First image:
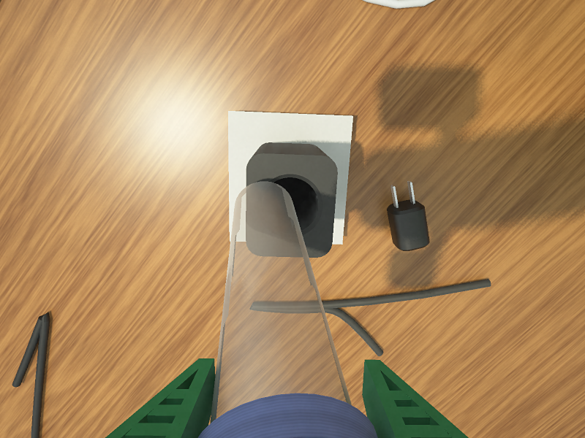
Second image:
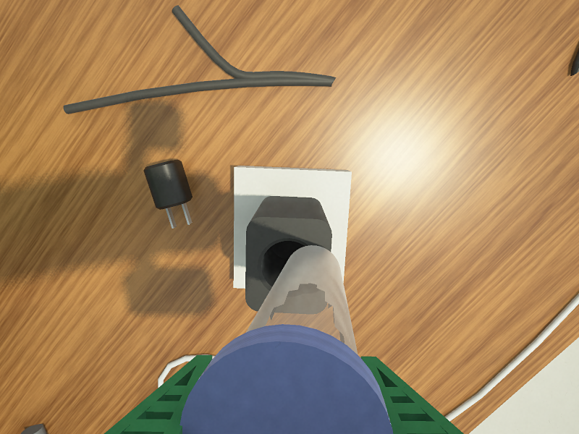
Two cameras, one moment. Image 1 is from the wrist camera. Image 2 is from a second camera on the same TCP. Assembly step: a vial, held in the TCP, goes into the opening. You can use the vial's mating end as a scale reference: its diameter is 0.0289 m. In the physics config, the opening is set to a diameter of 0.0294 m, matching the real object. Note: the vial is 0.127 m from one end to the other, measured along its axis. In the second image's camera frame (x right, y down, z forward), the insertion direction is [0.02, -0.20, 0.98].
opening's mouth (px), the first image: [290, 206]
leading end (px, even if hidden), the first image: [264, 208]
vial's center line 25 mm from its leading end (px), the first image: [266, 231]
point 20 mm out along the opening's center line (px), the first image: [290, 217]
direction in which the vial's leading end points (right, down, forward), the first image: [-0.11, -0.41, 0.90]
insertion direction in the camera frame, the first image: [-0.03, -0.28, 0.96]
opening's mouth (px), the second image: [288, 268]
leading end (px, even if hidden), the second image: [312, 272]
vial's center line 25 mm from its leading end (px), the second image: [310, 284]
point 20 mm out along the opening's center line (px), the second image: [287, 282]
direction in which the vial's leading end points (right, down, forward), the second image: [0.10, -0.06, 0.99]
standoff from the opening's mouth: 5.0 mm
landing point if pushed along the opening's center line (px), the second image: [312, 269]
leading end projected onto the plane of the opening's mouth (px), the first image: [264, 206]
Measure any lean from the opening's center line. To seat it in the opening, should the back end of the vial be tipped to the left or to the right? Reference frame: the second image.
right
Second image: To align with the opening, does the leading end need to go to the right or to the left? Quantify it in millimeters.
left, 12.9 mm
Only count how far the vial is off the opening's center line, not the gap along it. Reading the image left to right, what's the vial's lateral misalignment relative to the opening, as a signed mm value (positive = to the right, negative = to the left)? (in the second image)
+12.9 mm
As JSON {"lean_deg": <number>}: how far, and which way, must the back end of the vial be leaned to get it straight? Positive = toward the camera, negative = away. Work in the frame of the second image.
{"lean_deg": -8}
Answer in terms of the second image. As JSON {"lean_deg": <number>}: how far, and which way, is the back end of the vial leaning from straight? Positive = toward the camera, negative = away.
{"lean_deg": 8}
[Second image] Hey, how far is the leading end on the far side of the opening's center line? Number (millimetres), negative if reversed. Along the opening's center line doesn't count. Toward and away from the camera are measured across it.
0.9
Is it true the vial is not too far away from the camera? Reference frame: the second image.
No
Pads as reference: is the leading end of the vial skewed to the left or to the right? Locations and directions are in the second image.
right
